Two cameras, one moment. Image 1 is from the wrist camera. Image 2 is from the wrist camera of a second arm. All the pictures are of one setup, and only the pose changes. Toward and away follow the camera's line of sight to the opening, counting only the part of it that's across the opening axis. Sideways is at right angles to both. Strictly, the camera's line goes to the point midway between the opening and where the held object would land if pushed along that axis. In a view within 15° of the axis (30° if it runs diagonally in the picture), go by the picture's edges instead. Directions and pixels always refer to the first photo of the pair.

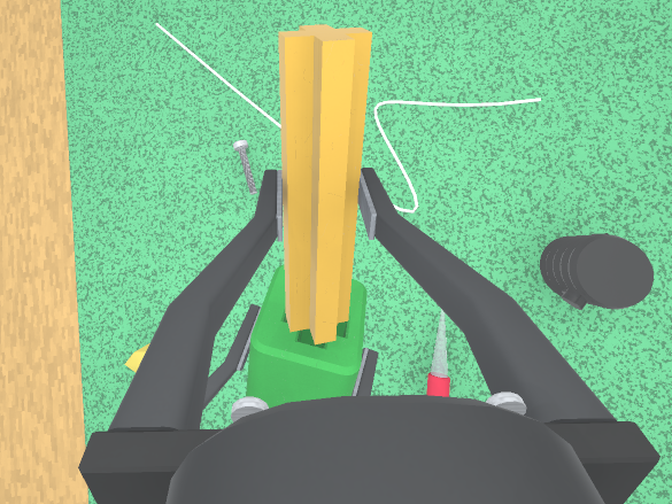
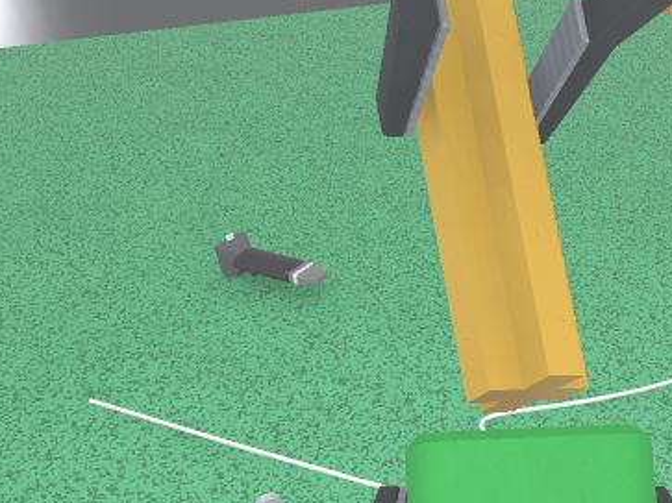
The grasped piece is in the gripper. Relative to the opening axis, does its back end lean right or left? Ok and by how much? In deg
left, 6.9°
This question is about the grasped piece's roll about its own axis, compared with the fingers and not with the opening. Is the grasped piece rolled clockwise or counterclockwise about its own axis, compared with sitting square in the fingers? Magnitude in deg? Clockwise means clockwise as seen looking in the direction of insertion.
counterclockwise, 11.9°
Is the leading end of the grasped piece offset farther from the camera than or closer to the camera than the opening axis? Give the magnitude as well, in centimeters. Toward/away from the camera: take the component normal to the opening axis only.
closer, 0.87 cm
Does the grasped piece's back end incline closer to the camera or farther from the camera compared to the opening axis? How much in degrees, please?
closer, 0.1°
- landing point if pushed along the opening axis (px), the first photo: x=313, y=332
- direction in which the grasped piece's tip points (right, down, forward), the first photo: [0.02, 0.87, 0.49]

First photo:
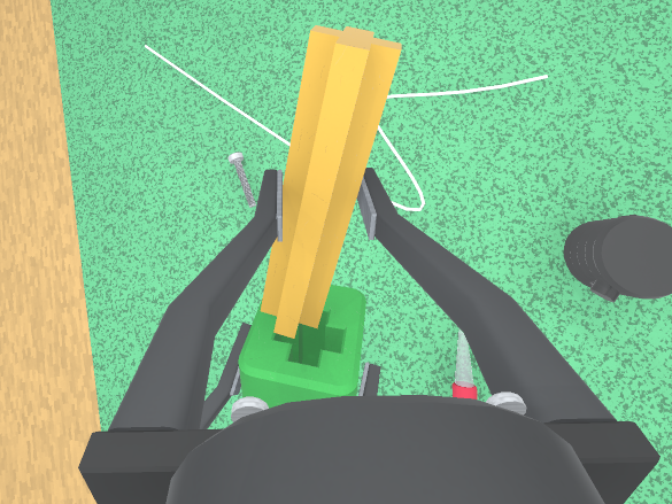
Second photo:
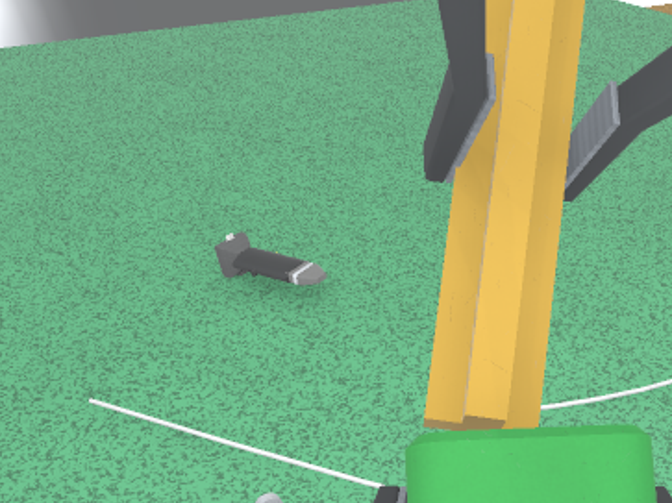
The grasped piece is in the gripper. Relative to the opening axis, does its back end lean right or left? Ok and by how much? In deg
right, 9.8°
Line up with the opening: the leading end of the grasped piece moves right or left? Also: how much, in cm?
right, 0.80 cm
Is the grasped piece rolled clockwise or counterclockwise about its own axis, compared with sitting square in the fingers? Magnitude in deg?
clockwise, 14.1°
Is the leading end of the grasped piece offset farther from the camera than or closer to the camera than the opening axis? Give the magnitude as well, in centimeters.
farther, 0.68 cm
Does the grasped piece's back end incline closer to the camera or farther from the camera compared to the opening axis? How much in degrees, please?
closer, 2.5°
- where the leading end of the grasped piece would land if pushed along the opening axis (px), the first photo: x=291, y=320
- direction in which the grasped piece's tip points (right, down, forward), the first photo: [-0.15, 0.83, 0.53]

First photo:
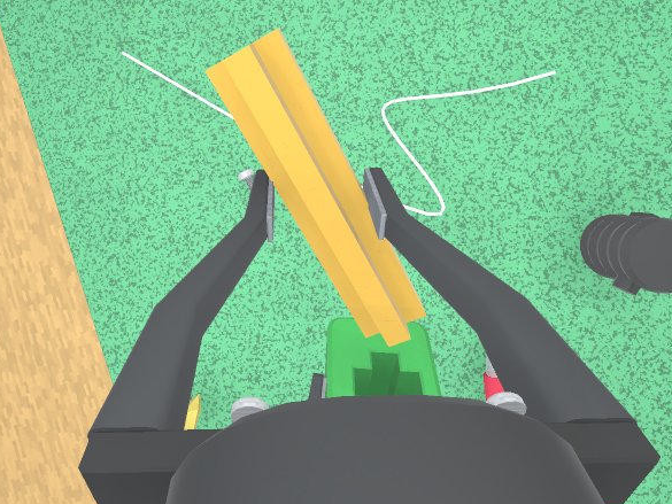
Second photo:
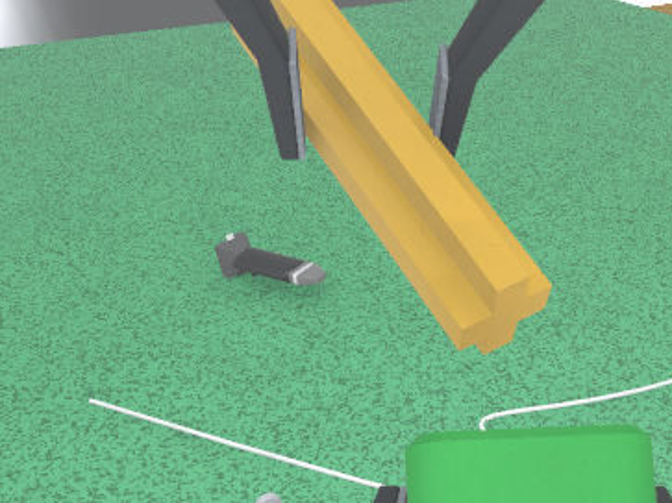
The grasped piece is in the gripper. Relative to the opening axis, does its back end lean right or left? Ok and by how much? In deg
left, 30.8°
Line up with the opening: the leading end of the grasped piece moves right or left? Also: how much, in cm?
right, 0.35 cm
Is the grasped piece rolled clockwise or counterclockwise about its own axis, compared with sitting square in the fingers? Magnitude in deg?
clockwise, 3.9°
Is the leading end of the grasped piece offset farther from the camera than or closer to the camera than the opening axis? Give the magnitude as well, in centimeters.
farther, 0.82 cm
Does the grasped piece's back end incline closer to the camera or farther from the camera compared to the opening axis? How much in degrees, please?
farther, 2.7°
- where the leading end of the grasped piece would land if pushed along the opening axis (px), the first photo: x=384, y=362
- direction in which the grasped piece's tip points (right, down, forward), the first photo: [0.48, 0.82, 0.32]
